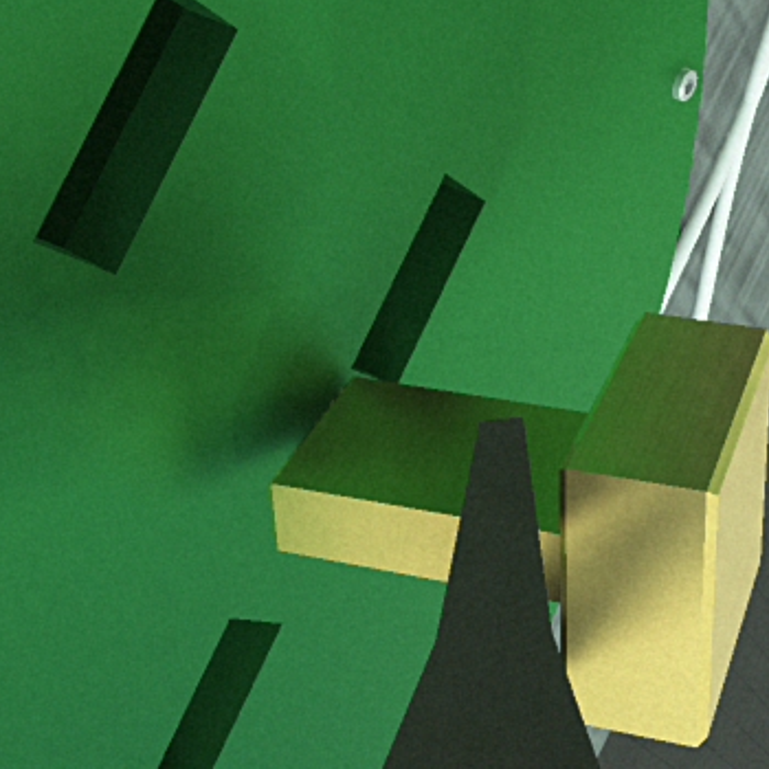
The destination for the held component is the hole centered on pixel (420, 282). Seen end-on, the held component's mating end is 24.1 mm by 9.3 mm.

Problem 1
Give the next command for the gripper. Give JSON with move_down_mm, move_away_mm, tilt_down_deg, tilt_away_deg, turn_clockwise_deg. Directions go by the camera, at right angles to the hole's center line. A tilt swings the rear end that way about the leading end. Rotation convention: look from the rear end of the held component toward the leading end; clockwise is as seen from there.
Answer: {"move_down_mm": -25.7, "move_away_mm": 11.4, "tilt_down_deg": 16, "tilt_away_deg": -9, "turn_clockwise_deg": -51}
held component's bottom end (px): (308, 458)
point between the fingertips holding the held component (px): (508, 478)
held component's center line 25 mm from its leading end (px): (505, 491)
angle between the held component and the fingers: 72°
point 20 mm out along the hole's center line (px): (547, 340)
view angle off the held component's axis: 68°
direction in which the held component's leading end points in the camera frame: [-0.96, -0.12, 0.26]
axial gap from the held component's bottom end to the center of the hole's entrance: 4 mm
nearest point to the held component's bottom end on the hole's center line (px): (443, 292)
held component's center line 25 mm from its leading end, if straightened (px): (475, 547)
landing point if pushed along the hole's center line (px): (285, 445)
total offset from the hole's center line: 28 mm
